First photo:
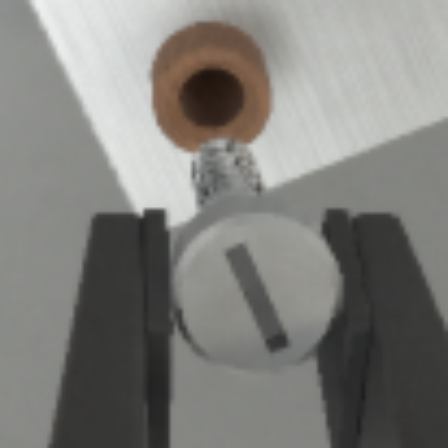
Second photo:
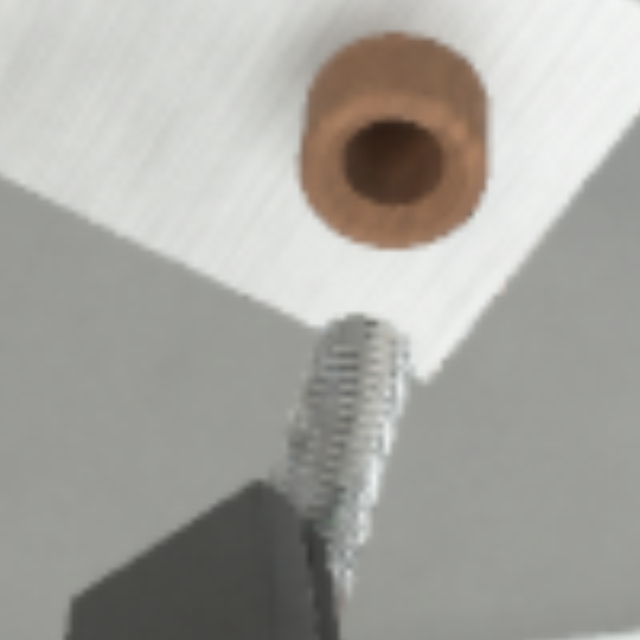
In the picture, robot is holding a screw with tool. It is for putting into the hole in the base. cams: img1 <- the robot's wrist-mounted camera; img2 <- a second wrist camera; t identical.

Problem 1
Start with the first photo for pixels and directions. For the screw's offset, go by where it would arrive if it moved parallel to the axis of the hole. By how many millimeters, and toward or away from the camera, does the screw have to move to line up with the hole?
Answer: 1 mm away from the camera.
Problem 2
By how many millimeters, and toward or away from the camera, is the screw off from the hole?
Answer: 1 mm toward the camera.
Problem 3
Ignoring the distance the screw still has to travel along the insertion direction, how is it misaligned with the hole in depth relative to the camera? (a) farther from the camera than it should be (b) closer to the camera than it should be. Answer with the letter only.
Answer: b
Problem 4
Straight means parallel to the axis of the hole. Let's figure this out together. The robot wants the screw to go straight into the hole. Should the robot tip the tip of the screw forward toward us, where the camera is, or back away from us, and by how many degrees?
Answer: Forward toward us, 12 degrees.
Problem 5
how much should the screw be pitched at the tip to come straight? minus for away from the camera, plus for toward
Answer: +12°
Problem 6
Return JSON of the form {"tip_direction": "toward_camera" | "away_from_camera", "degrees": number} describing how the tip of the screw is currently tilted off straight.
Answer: {"tip_direction": "away_from_camera", "degrees": 12}
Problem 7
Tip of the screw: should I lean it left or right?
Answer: Right.
